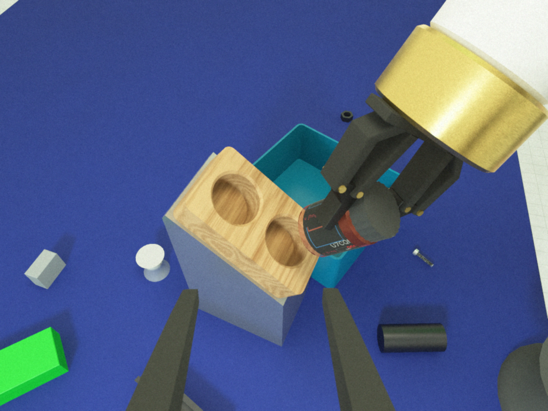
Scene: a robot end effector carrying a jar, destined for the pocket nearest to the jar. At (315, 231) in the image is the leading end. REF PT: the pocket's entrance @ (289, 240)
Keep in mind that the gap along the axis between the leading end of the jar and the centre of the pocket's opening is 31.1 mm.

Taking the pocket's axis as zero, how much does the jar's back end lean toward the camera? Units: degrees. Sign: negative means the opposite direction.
-6.7
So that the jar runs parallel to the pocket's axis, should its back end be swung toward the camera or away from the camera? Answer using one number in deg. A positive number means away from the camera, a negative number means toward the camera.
-6.7
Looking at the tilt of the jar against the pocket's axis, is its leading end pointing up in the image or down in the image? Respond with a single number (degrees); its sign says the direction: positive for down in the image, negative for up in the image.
-2.4
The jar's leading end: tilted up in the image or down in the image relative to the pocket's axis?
Up
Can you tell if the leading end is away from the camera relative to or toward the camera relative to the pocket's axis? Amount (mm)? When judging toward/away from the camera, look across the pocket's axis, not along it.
Away, 1.7 mm
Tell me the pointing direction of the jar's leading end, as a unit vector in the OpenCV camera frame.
[-0.64, 0.28, 0.72]
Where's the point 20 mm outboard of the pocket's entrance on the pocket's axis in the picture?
(304, 234)
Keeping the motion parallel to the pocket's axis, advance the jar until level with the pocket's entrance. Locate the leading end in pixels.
(291, 240)
